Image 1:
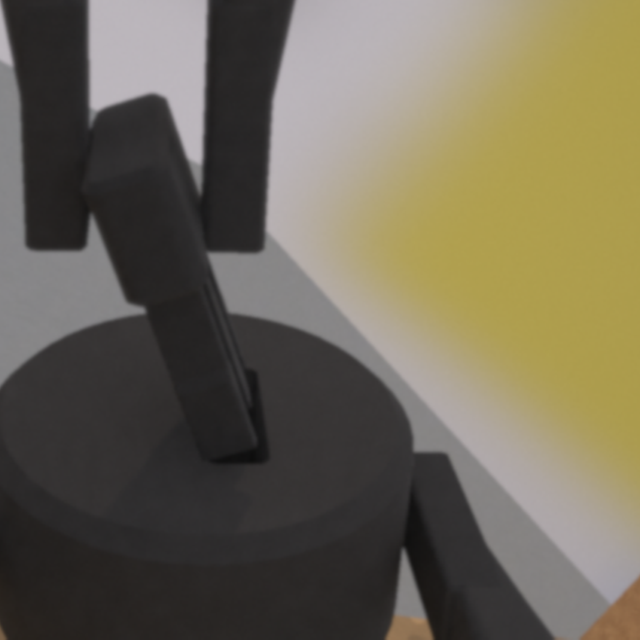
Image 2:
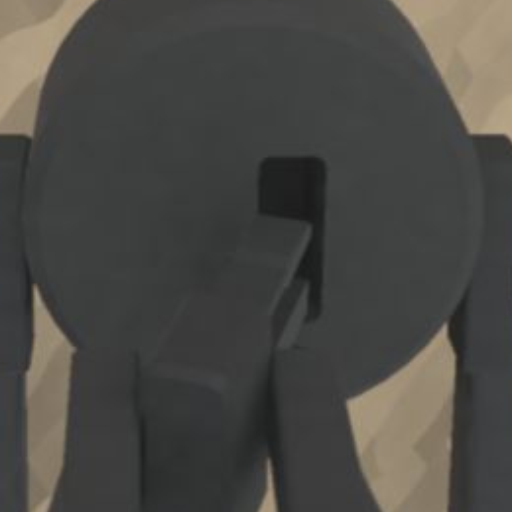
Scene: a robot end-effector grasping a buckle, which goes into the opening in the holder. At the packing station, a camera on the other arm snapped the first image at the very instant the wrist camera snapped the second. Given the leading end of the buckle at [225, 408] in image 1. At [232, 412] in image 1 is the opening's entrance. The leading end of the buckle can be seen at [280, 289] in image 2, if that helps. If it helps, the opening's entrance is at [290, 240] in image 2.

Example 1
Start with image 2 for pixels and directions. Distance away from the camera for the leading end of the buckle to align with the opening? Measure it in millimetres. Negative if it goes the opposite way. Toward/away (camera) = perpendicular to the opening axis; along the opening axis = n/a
-4.3

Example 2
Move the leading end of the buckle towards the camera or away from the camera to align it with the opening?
Towards
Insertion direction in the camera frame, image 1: [-0.02, 0.92, 0.39]
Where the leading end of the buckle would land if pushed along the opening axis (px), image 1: [223, 432]
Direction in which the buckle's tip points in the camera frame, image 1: [0.31, 0.87, 0.39]

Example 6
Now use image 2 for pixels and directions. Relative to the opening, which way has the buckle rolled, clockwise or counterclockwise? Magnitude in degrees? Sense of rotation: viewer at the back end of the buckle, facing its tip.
0°
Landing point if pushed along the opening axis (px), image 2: [278, 274]

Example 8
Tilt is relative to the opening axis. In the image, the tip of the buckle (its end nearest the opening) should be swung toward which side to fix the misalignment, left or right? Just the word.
left

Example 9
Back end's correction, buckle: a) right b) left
a
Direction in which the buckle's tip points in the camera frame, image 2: [0.32, -0.29, 0.90]
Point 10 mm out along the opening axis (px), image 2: [298, 279]

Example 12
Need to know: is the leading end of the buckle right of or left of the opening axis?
Left

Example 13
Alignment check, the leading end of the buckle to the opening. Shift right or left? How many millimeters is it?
Right, 2.3 mm
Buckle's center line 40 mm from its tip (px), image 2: [184, 480]

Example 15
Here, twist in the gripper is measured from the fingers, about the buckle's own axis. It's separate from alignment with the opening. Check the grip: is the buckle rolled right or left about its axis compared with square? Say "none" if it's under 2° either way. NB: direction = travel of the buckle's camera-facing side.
none
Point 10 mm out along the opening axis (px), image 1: [235, 348]
